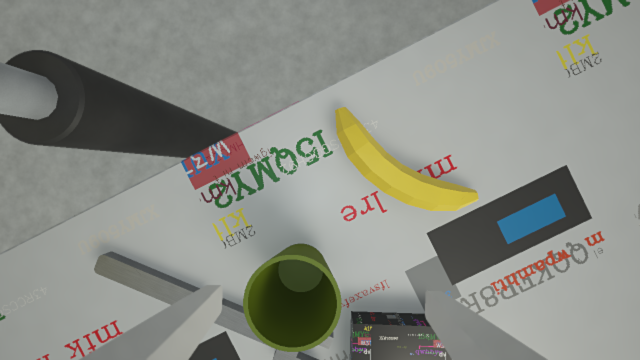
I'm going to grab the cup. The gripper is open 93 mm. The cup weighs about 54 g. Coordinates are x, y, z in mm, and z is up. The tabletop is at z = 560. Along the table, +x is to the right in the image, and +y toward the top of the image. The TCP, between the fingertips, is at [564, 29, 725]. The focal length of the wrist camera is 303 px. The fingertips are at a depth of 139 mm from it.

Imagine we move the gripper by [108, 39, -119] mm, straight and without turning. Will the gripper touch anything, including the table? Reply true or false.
false

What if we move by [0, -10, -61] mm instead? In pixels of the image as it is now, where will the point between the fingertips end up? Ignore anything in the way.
[323, 274]

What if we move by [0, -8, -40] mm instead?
[323, 285]

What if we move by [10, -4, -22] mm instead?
[341, 289]

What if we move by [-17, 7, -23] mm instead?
[290, 267]

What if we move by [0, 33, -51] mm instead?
[323, 213]

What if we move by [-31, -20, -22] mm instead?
[266, 318]

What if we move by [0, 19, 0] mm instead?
[323, 259]

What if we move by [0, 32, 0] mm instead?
[323, 230]
